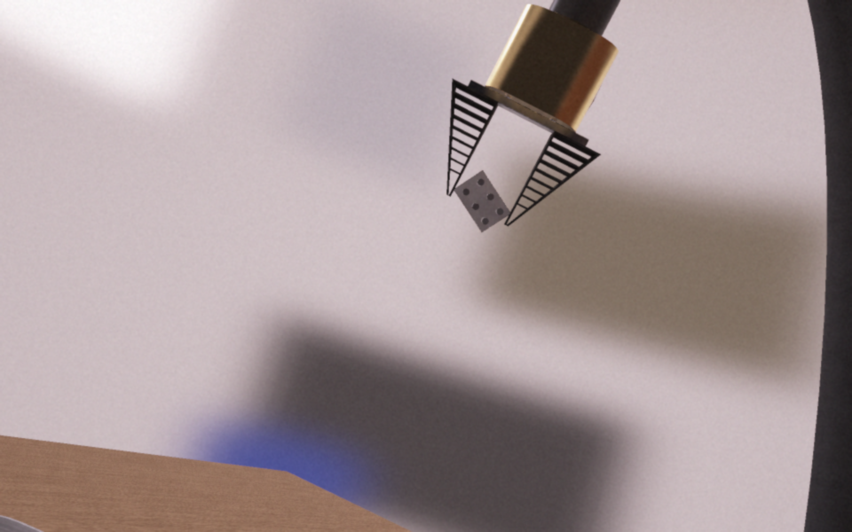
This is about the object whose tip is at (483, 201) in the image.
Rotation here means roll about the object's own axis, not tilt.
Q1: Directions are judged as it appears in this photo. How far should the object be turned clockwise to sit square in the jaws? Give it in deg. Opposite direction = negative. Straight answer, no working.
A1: -29.3
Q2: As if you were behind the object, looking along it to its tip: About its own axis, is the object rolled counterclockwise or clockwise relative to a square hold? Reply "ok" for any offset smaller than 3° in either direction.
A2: counterclockwise
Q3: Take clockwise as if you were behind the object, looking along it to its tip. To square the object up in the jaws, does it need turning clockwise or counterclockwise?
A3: clockwise
